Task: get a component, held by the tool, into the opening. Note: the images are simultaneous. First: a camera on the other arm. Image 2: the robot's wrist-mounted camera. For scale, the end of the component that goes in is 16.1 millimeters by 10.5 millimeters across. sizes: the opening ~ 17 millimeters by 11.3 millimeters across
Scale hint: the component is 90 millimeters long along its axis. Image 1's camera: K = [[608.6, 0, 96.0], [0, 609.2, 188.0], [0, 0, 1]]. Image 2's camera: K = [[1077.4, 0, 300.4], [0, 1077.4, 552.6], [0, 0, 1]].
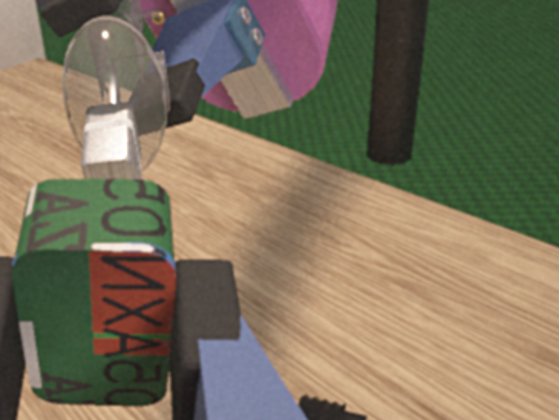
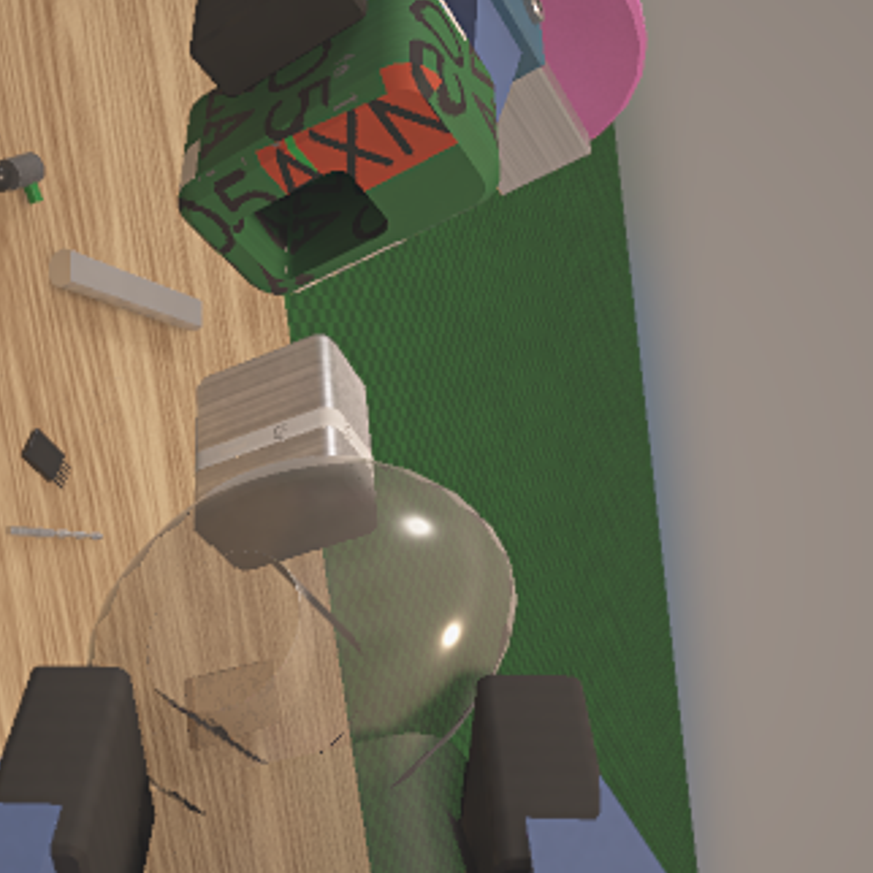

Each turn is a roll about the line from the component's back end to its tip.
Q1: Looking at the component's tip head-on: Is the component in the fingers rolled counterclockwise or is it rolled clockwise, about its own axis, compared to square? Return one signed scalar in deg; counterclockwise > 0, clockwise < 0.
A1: -24
